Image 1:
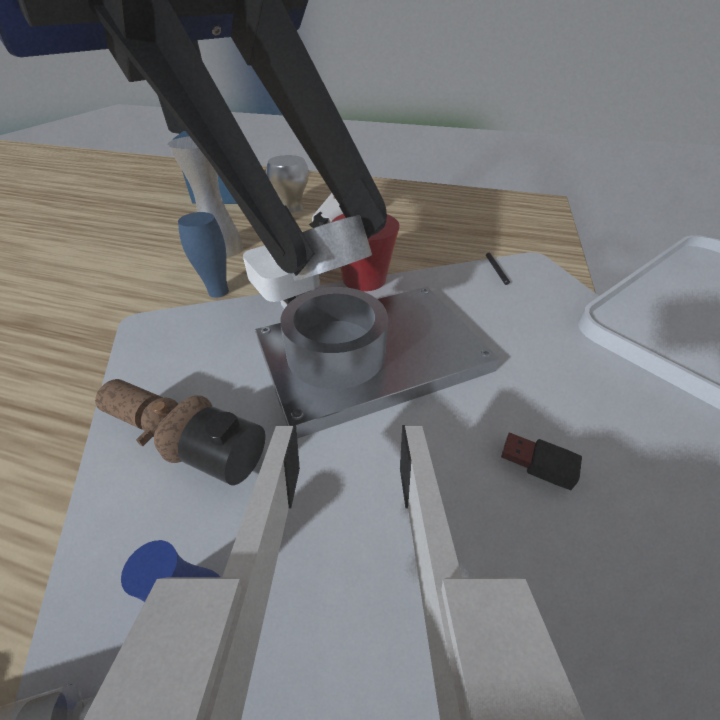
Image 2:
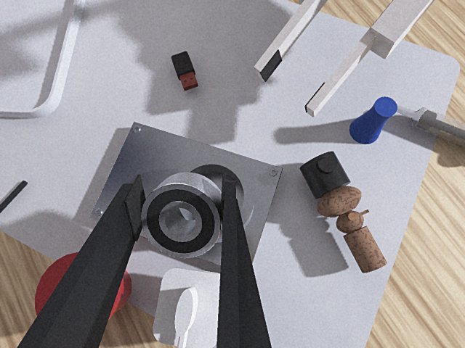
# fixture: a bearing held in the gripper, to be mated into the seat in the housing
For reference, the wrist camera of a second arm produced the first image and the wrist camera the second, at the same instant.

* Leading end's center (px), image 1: (333, 267)
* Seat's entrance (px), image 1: (334, 316)
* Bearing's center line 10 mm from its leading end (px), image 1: (326, 247)
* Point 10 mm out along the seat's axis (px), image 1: (333, 300)
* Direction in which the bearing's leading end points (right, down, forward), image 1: [0.30, 0.91, 0.28]
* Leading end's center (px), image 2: (189, 207)
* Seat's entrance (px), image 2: (210, 195)
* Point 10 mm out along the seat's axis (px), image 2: (208, 192)
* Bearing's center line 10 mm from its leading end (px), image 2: (184, 214)
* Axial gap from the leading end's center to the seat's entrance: 19.8 mm
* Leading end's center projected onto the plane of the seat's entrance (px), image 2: (195, 212)
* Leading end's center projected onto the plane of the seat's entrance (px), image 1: (335, 300)

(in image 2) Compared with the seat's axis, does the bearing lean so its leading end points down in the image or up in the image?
Up

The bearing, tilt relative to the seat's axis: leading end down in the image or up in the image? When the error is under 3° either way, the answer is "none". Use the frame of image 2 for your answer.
Up

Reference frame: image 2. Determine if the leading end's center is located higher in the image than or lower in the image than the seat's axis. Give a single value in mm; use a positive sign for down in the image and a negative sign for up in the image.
10.3

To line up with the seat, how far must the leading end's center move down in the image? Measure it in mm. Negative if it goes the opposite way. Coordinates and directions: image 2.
-10.3

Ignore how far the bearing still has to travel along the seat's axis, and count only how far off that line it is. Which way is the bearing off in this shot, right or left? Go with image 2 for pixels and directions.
It's off to the left.

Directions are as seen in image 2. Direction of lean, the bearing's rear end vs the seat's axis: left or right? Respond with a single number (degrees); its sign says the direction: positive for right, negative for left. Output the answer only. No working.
-4

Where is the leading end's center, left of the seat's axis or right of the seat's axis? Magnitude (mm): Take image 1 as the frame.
0.8 mm right

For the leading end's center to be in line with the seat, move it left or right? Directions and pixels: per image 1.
Left
